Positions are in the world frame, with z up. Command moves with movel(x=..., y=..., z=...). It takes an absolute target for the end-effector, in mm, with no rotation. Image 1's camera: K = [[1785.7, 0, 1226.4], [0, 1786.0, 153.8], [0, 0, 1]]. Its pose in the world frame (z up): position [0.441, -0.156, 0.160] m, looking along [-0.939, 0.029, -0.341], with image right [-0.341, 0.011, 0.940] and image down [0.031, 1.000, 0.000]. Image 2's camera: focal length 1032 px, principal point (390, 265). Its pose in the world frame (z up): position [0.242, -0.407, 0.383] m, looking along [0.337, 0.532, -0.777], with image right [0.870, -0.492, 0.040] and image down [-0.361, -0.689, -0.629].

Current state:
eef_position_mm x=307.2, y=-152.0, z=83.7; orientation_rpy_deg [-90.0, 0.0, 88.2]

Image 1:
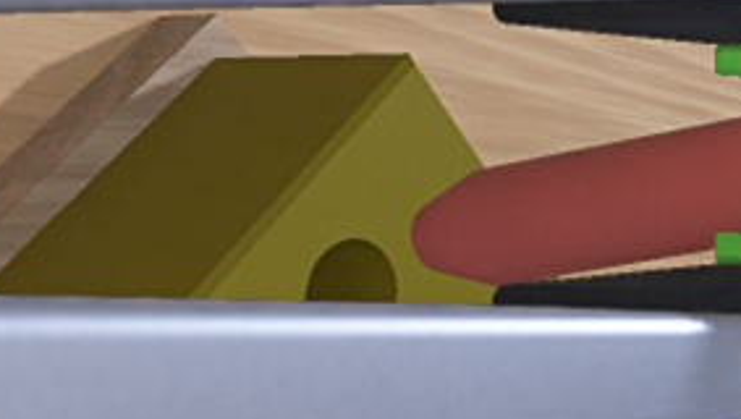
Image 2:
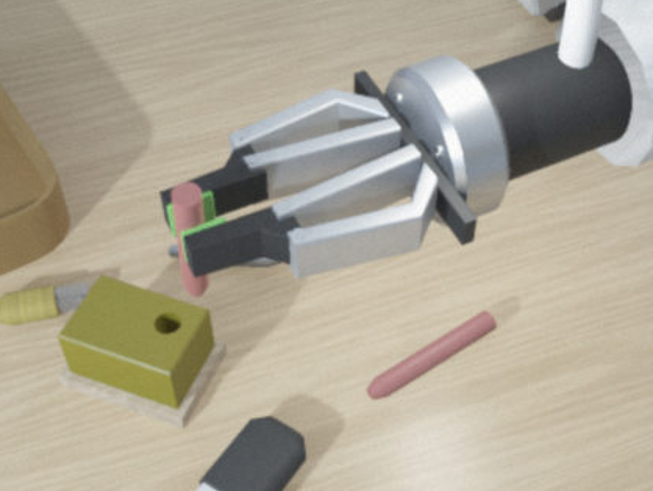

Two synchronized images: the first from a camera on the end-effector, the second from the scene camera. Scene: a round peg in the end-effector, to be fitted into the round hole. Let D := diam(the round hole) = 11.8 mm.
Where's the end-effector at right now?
x=307.2, y=-152.0, z=83.7

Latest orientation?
[-90.0, 0.0, 88.2]

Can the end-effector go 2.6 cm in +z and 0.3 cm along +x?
movel(x=310.2, y=-152.0, z=109.7)

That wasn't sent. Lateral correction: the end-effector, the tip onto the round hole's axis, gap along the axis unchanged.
movel(x=294.1, y=-144.6, z=83.7)
